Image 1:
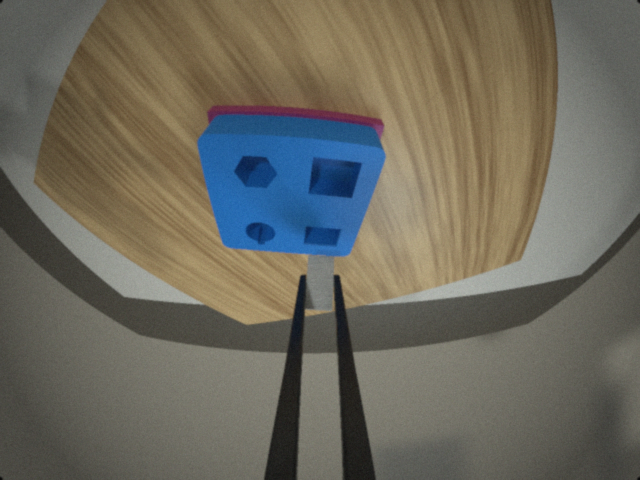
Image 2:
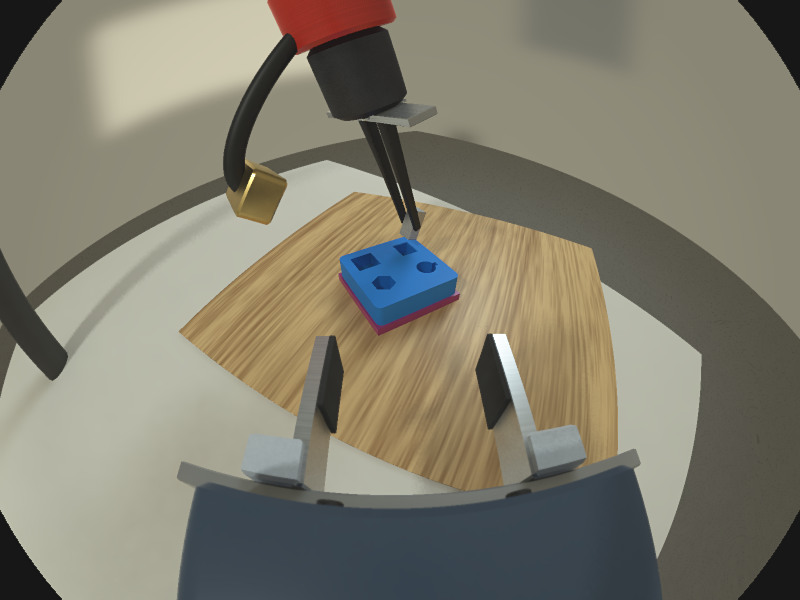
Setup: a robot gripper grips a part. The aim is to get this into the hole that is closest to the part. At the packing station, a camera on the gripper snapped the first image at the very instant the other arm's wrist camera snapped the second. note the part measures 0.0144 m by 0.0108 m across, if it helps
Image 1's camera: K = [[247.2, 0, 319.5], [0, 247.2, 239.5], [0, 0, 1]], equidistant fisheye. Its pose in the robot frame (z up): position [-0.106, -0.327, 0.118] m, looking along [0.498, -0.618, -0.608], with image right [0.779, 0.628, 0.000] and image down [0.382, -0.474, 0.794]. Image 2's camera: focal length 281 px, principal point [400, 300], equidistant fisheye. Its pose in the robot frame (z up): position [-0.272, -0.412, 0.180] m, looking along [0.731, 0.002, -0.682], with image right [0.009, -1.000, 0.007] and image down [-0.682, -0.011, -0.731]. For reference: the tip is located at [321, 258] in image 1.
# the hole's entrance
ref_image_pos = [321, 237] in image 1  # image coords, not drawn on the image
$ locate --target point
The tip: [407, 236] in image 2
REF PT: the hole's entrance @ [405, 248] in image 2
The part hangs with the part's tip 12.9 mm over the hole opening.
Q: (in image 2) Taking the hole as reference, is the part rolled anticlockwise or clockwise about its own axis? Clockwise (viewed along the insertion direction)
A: anticlockwise

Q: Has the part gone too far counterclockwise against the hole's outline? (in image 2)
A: Yes

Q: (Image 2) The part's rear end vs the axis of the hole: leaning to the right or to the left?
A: right

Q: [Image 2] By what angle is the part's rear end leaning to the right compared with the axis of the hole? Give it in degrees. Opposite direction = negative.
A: 17

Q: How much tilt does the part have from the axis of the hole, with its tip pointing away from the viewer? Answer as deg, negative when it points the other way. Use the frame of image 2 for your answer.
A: -11

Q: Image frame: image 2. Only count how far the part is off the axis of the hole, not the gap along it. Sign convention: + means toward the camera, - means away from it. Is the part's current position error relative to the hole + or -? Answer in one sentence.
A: The error is -.

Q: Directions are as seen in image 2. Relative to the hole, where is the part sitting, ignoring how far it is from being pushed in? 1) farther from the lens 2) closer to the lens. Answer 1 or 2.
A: 1

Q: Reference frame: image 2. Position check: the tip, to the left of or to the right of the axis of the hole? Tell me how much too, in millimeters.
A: 2 mm right

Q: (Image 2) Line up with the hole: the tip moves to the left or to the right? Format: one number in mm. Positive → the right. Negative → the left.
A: -2
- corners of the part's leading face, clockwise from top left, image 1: [308, 255], [334, 256], [333, 260], [309, 259]
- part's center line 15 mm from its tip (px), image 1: [320, 284]
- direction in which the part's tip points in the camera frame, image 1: [0.05, -0.95, 0.30]
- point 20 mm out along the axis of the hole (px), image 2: [405, 231]
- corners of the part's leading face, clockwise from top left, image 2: [399, 233], [406, 233], [416, 240], [408, 240]
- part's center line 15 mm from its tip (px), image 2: [412, 222]
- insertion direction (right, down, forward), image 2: [-0.01, 0.73, 0.68]
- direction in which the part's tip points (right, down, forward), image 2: [-0.30, 0.80, 0.51]
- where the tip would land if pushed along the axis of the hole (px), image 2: [407, 247]
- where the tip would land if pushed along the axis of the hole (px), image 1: [321, 240]
